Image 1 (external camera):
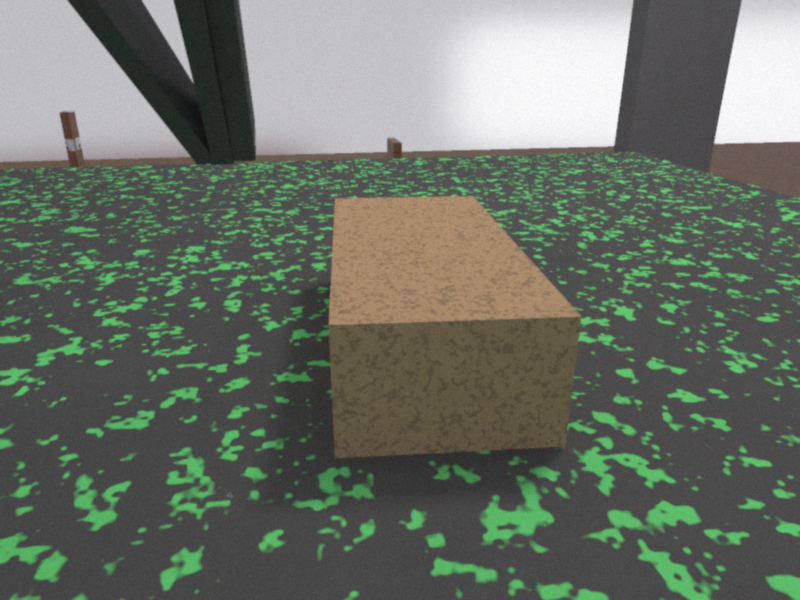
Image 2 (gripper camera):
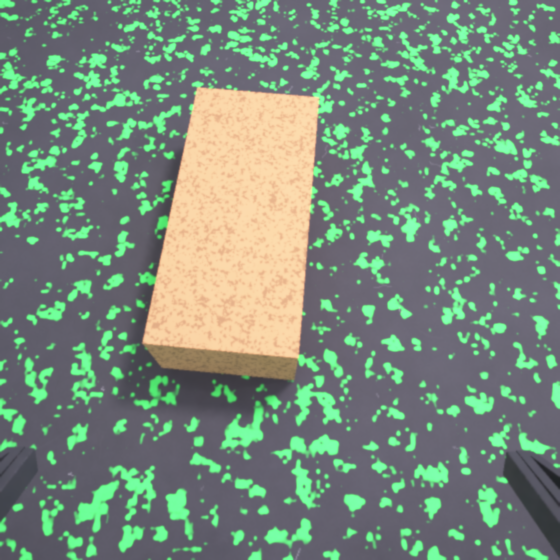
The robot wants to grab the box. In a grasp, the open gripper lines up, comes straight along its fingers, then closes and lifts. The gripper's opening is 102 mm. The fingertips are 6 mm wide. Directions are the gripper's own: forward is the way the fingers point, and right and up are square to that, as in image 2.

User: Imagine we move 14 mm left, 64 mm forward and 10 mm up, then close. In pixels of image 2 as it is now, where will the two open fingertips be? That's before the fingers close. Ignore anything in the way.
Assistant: (80, 315) and (382, 318)

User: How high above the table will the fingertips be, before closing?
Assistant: 29 mm

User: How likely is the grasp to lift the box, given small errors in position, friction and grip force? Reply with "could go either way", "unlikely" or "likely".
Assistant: likely

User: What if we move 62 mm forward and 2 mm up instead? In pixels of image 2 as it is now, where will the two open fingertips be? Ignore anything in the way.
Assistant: (122, 339) and (423, 342)
